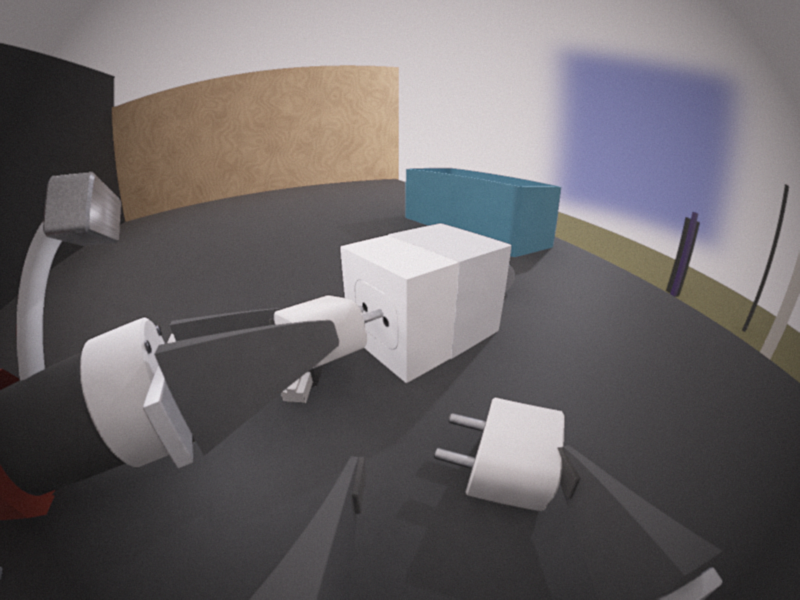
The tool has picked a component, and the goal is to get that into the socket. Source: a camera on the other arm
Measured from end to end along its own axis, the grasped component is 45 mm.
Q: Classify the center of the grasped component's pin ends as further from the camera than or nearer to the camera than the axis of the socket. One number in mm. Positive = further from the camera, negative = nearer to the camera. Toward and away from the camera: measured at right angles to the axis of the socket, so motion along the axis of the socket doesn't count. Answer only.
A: -1.5
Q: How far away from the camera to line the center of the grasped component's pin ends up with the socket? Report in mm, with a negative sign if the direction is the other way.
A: 1.5
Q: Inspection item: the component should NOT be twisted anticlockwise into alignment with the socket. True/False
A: True
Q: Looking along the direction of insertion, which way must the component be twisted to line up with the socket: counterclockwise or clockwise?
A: clockwise
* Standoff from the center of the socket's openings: 2.1 mm
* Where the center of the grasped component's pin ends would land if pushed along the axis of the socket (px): (374, 309)
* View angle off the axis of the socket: 62°
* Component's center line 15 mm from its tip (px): (345, 319)
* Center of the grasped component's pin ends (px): (371, 310)
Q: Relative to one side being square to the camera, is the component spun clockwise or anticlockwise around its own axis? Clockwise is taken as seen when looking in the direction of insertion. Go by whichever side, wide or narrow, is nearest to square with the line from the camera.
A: Clockwise
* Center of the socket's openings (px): (375, 314)
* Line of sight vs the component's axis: 62°
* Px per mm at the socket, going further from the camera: 0.9
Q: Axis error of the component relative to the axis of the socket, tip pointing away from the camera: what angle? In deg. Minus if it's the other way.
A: 1
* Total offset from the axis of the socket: 2.8 mm
